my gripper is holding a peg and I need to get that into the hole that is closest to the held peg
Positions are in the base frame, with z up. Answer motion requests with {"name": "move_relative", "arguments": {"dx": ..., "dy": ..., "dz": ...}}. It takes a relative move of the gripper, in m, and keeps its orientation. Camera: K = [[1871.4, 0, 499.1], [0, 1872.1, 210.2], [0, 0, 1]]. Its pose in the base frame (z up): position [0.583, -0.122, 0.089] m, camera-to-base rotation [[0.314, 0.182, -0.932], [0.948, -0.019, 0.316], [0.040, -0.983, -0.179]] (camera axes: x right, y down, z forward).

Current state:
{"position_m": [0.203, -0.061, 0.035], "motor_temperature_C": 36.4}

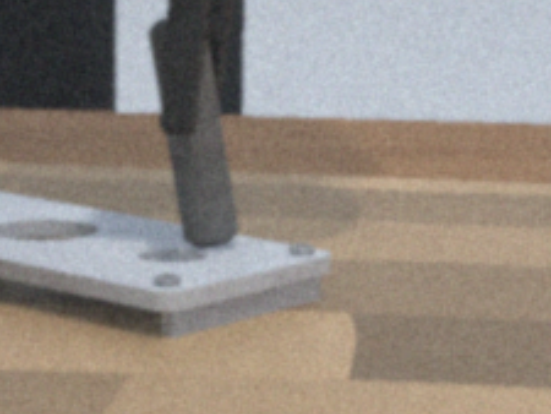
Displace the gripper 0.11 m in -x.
{"name": "move_relative", "arguments": {"dx": -0.110, "dy": 0.000, "dz": 0.000}}
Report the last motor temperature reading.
36.4 C
